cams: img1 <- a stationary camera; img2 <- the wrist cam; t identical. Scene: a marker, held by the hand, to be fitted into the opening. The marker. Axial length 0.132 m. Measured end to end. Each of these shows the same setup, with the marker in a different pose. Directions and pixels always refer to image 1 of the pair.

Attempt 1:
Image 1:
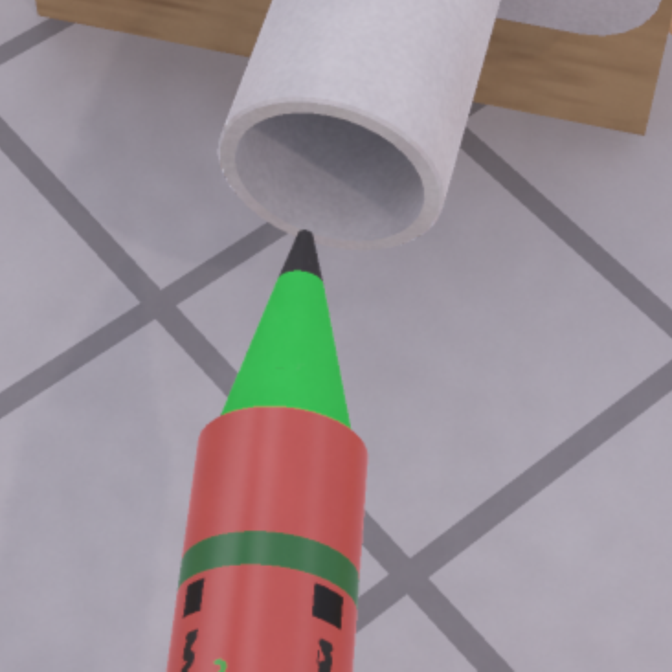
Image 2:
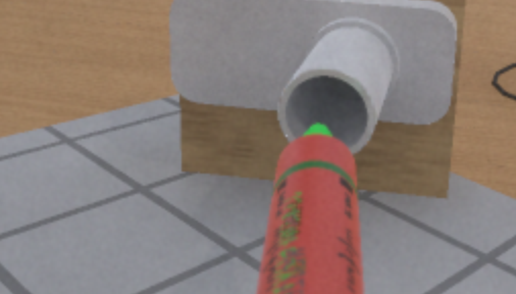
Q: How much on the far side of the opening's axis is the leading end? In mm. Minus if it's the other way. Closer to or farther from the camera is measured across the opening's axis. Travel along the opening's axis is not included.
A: -1.4
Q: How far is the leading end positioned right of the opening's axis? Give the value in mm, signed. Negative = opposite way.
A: -0.6
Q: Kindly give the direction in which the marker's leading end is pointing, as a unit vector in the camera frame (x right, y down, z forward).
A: [0.08, -0.79, 0.61]

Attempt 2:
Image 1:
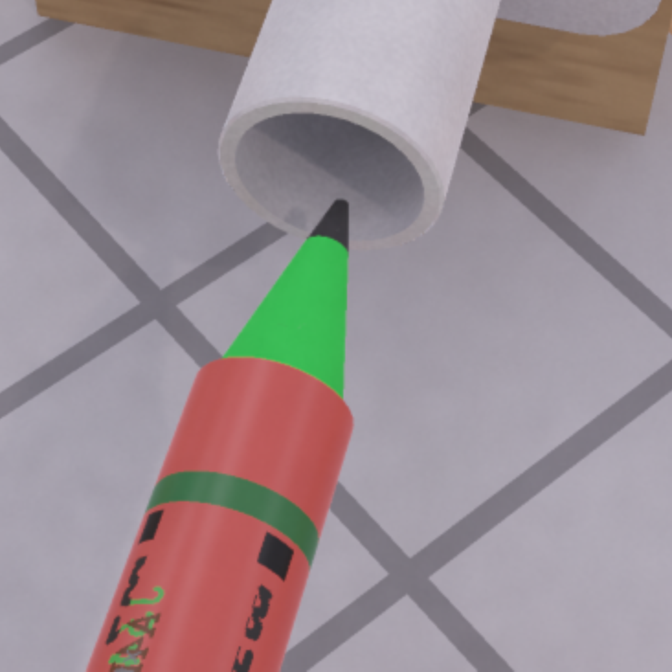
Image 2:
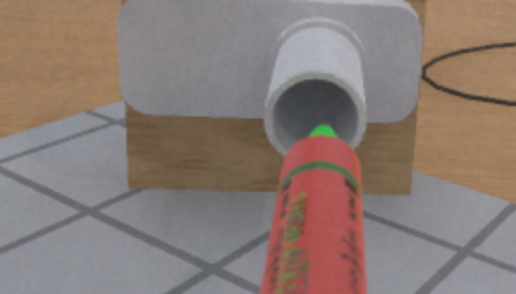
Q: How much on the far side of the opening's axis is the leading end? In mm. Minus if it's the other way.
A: -0.4
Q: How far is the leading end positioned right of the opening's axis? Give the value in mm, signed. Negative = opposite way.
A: +2.3
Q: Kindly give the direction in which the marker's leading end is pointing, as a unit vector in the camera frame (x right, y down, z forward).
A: [0.26, -0.77, 0.59]
